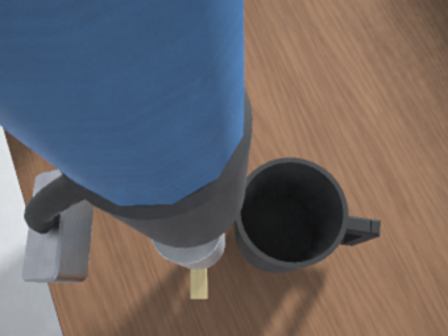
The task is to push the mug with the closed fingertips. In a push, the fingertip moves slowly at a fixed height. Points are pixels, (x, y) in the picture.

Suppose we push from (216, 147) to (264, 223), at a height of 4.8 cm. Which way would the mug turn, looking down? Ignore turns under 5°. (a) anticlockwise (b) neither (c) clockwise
a
